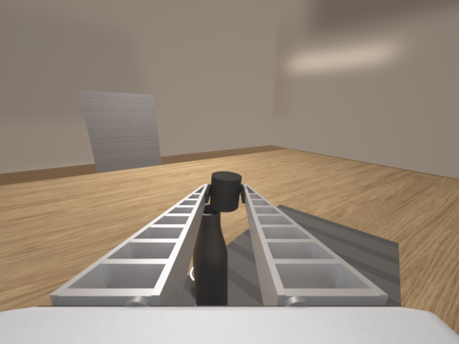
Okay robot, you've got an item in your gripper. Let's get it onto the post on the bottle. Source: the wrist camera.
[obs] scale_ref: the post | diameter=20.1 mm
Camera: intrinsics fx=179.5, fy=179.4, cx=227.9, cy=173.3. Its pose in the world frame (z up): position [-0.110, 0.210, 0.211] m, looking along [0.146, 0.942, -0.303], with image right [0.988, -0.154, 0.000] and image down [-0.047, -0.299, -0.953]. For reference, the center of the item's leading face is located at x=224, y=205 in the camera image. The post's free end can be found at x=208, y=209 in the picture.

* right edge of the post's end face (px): x=219, y=208
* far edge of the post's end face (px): x=208, y=203
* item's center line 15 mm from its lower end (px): x=225, y=188
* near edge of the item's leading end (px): x=224, y=212
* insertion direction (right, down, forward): [0.00, 0.95, 0.30]
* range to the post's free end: 15.6 cm
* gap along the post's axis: 4 mm
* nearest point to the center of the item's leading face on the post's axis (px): x=208, y=205
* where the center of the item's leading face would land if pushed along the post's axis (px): x=224, y=209
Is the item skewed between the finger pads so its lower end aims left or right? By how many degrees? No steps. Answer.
left, 5°
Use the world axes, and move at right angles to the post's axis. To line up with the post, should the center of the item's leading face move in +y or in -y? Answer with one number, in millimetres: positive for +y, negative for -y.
2
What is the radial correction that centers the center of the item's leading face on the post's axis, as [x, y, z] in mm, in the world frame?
[-13.0, 1.7, 0.0]
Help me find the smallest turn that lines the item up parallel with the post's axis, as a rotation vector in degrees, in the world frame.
[-1, -5, 0]
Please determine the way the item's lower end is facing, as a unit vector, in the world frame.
[-0.09, 0.01, -1.00]
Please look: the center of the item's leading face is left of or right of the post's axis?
right
